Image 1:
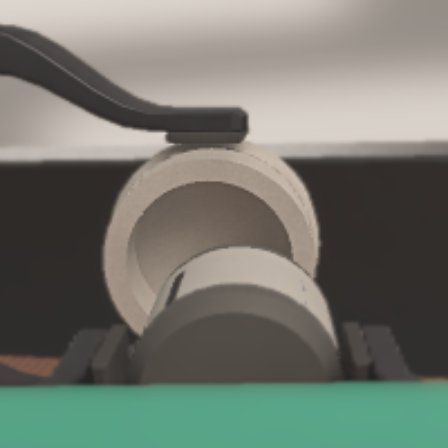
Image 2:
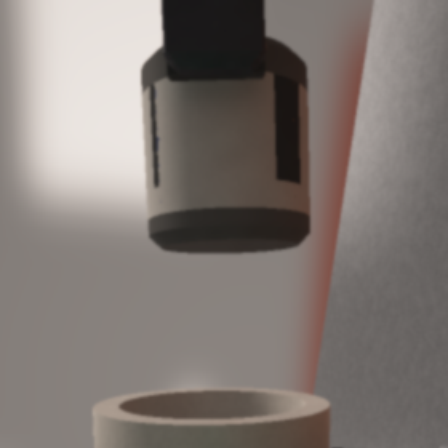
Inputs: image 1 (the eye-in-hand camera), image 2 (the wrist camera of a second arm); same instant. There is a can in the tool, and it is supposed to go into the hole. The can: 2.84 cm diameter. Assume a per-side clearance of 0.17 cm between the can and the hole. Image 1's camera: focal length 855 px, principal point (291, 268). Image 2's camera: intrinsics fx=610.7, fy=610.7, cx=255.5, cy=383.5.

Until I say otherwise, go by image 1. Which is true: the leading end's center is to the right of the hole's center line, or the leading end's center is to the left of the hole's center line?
Right

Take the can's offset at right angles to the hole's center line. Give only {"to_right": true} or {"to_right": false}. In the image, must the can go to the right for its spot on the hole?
{"to_right": false}

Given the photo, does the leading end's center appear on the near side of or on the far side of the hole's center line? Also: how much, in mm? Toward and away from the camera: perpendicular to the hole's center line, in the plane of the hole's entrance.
2.0 mm to the far side

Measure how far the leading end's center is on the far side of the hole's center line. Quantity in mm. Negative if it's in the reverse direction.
+2.0

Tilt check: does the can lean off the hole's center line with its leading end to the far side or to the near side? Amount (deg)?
1 degree to the far side
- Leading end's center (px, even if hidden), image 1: (241, 327)
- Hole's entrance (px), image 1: (210, 263)
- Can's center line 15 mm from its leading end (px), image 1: (238, 360)
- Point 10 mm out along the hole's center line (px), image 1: (206, 278)
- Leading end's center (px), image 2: (230, 247)
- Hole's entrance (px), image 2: (213, 402)
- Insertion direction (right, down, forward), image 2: [0.01, 0.99, 0.12]
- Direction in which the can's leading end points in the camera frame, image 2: [0.03, 0.99, 0.12]
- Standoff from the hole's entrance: 26.9 mm
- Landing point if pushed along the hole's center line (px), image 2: (232, 397)
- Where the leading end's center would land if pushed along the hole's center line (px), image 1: (244, 279)
